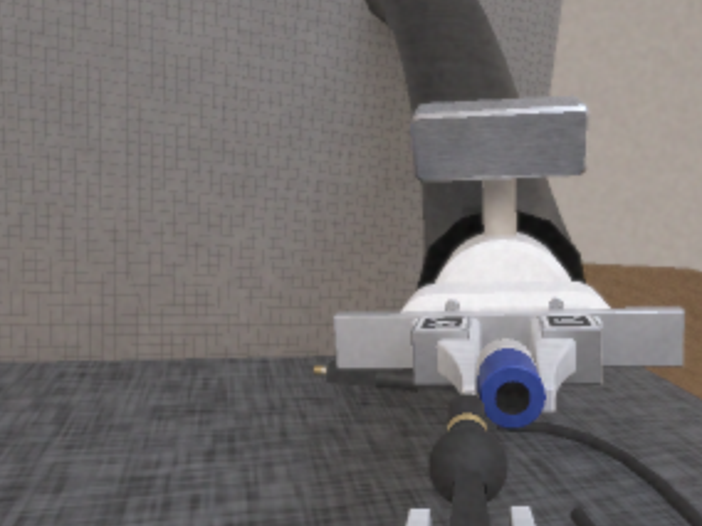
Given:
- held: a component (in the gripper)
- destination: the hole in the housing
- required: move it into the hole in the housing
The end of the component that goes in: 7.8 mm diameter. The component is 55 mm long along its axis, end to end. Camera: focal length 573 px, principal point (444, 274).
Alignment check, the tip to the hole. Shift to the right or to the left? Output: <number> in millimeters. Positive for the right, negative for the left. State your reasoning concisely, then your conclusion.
Tip at (466, 409), hole at (512, 398)
Gap along the axis ≈ 7.9 mm
Pushed straight in, it lands at (465, 395)
Its miss has a component of 46.1 px to the left
Scale that way ≈ 4.46 px/mm
Offset = 46.1 / 4.46 = 10.3 mm
=> 10.3
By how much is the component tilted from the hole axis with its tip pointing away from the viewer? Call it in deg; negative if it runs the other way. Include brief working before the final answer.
Tip at (466, 409)
30 mm back along its center line: (469, 506)
If it were straight, that would be at (468, 482)
The difference has a component of 24.4 px away from the viewer
At about 5.79 px/mm, that's 24.4 / 5.79 = 4.2 mm
Its rear end leans asin(4.2 / 30) = 8° that way, so its tip points toward the viewer
=> -8
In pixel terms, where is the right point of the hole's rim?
(530, 395)
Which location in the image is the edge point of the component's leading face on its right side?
(484, 406)
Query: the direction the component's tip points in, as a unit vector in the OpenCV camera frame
[0.02, -0.30, 0.95]
